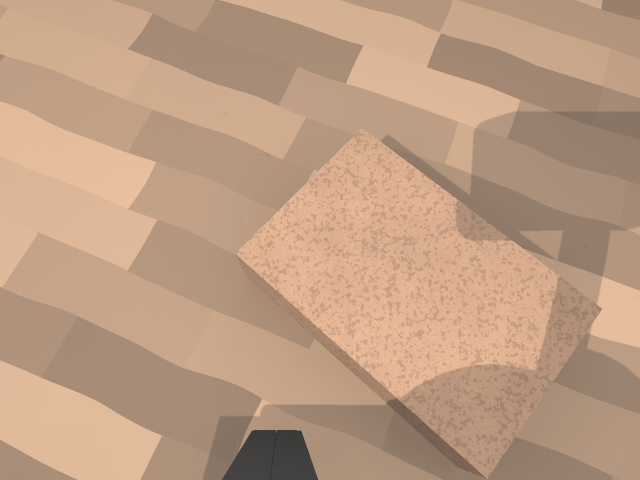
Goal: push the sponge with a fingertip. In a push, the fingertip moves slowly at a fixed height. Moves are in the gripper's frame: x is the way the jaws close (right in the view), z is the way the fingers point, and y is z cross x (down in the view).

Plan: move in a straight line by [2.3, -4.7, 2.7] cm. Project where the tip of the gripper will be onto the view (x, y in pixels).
[347, 271]

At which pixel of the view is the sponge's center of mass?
[408, 291]

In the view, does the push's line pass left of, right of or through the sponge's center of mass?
Left of it

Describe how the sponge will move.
It slides, and turns clockwise by about 25° (seen from above).
